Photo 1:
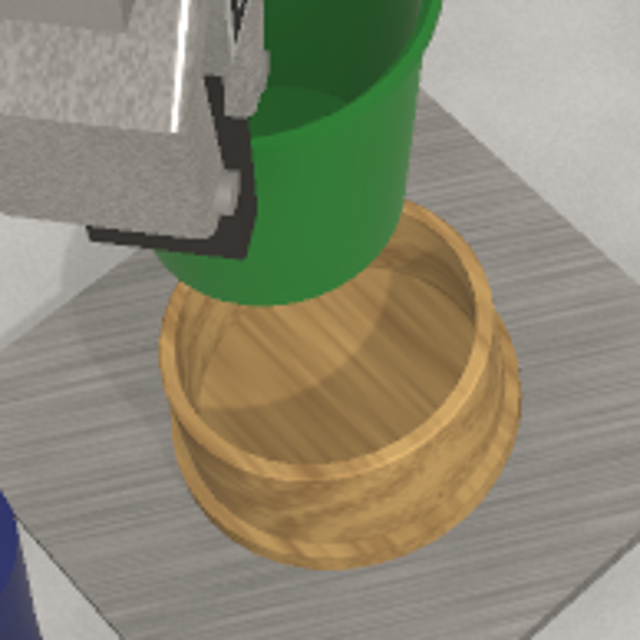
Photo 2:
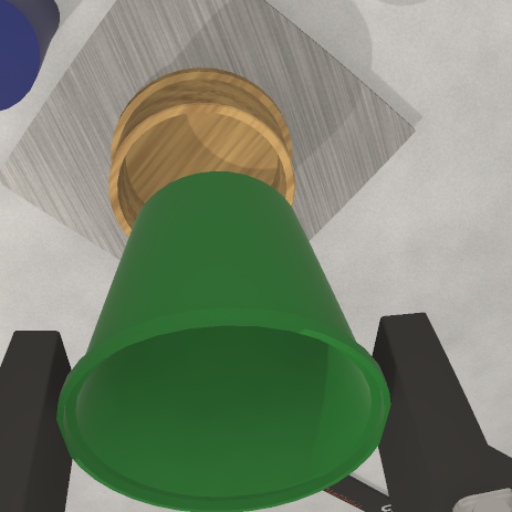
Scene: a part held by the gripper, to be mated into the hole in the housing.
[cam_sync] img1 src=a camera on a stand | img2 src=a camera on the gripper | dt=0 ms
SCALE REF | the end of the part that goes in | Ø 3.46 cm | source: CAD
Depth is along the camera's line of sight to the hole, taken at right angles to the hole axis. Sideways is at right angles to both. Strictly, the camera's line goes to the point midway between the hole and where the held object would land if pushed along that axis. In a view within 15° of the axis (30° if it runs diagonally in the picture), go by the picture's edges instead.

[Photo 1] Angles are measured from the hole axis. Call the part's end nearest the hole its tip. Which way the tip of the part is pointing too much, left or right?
It points too much to the left.

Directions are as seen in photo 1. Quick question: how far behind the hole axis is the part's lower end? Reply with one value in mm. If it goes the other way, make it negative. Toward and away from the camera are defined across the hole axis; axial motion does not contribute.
4.1

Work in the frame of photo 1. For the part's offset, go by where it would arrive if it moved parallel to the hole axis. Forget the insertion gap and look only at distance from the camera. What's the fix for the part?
Move it toward the camera.

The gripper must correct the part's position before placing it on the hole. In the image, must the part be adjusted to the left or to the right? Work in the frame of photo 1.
To the right

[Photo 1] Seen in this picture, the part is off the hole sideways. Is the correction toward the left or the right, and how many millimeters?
Toward the right, 1.7 mm

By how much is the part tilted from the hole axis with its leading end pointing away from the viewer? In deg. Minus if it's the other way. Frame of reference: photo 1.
1.7

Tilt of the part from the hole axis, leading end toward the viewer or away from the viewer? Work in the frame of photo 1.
away
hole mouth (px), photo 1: (326, 327)
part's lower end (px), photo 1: (273, 192)
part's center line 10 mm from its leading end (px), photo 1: (266, 150)
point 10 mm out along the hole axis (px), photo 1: (315, 290)
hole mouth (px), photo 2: (202, 192)
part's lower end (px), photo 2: (216, 245)
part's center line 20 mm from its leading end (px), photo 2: (219, 313)
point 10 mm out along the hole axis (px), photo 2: (202, 212)
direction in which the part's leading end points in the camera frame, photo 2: [0.00, -0.52, 0.85]
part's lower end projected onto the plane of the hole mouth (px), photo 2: (213, 180)
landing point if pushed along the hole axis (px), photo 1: (307, 307)

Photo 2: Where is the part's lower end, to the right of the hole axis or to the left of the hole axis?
right
